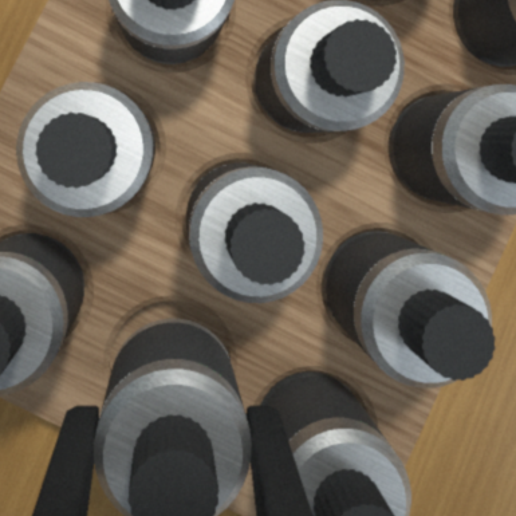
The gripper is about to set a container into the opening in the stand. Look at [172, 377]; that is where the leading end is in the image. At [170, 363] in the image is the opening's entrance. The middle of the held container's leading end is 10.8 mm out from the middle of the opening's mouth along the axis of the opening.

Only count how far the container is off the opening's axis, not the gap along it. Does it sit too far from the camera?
No.
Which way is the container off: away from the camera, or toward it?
toward
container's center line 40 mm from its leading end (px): [173, 471]
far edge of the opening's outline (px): [170, 425]
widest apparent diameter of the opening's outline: 124 px
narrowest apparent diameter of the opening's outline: 120 px
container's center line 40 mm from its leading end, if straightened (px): [173, 471]
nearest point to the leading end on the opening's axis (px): [170, 380]
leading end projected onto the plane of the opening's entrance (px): [172, 360]
